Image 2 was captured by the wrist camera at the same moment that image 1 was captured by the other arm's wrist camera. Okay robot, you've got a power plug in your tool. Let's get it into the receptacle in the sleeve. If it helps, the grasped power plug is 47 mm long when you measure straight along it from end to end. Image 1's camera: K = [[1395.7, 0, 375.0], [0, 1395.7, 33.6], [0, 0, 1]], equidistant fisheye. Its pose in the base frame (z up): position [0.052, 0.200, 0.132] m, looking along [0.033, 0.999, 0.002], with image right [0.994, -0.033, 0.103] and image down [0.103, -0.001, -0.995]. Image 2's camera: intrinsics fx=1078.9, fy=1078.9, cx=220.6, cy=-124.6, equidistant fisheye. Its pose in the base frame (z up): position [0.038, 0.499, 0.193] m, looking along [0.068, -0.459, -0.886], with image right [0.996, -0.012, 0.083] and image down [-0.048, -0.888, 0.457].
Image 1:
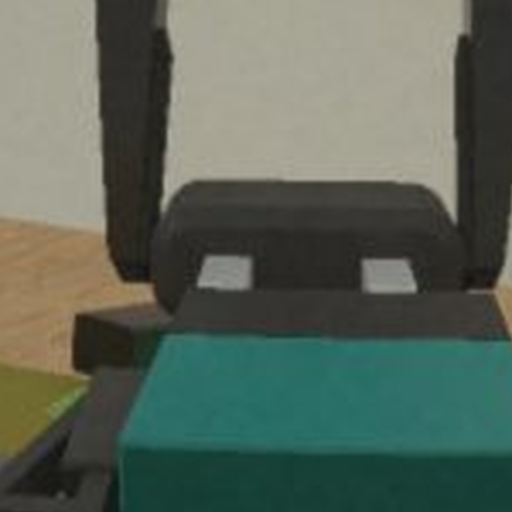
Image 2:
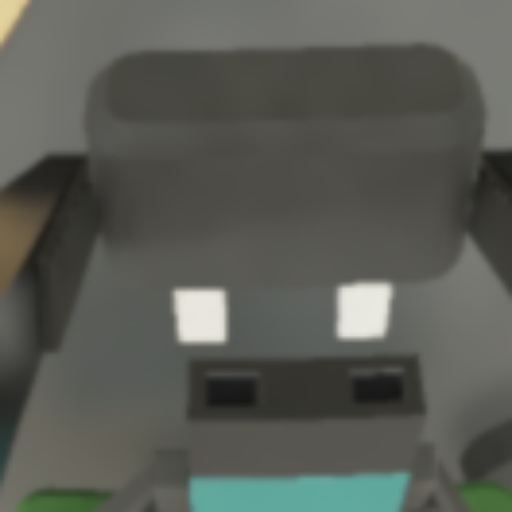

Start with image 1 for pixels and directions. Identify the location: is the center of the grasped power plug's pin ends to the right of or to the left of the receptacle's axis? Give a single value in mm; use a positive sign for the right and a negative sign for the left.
-4.3
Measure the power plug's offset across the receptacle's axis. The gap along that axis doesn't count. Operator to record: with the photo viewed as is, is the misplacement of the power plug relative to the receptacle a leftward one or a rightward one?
Leftward
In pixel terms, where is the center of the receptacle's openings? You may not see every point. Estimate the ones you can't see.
(339, 337)
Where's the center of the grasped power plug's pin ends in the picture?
(306, 303)
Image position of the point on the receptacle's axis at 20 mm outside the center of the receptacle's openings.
(340, 295)
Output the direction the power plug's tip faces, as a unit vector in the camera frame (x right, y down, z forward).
[0.05, 0.06, -1.00]
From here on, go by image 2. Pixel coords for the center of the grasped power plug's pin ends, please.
(281, 330)
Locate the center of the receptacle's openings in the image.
(306, 388)
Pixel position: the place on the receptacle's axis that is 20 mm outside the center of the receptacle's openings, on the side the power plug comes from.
(314, 314)
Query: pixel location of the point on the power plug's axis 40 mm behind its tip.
(284, 130)
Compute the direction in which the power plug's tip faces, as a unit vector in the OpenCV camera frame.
[0.03, 0.86, 0.51]
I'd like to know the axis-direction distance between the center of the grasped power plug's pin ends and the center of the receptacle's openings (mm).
15.8 mm
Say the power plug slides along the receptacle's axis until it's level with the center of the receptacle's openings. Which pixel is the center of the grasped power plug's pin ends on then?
(277, 388)
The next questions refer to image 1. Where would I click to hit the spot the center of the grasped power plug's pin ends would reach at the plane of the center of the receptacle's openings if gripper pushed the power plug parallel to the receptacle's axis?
(303, 337)
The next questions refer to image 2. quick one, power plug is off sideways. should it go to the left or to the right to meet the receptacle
to the right
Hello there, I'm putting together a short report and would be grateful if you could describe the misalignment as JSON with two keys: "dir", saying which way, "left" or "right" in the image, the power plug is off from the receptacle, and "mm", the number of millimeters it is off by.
{"dir": "left", "mm": 4.3}
